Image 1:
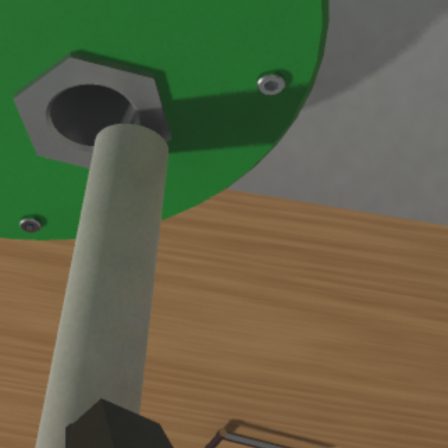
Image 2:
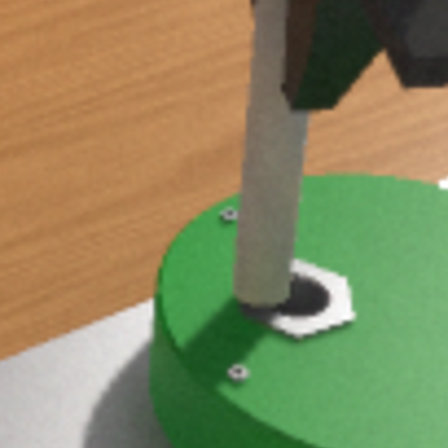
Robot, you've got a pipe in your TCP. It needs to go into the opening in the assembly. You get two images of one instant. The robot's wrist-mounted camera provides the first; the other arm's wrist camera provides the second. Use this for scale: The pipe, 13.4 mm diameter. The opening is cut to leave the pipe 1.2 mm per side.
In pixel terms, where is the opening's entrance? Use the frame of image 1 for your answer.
(92,119)
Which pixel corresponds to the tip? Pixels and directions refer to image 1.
(131,146)
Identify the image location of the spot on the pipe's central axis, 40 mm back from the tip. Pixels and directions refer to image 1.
(98,364)
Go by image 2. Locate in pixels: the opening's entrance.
(294,294)
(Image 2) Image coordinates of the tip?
(260,291)
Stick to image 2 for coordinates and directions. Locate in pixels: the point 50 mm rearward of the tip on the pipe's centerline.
(280,87)
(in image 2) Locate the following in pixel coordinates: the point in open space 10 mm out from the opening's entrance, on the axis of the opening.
(300,261)
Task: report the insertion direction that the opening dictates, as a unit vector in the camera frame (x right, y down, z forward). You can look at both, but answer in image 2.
[0.00, 0.77, 0.63]
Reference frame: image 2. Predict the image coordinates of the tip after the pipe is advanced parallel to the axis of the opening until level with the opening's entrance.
(259,298)
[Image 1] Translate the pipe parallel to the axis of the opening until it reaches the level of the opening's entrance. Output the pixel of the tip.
(131,138)
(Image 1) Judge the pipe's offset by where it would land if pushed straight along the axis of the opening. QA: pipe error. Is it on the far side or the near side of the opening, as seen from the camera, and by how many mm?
Far side, 4.2 mm
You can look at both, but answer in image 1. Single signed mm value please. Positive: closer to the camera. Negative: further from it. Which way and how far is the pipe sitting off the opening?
-4.2
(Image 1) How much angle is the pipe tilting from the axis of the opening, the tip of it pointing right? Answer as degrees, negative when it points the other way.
5
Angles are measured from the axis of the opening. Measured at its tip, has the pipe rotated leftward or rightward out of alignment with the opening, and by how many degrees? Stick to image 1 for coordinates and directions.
Rightward, 5°
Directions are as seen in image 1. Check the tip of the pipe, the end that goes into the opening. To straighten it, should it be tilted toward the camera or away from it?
Away from it
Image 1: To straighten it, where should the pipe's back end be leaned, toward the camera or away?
It should be leaned toward the camera.
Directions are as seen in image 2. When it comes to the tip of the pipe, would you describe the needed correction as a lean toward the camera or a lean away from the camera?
Away
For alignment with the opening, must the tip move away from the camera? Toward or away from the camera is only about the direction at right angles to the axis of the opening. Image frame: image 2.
Yes
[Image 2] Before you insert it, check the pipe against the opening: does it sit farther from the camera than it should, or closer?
Closer
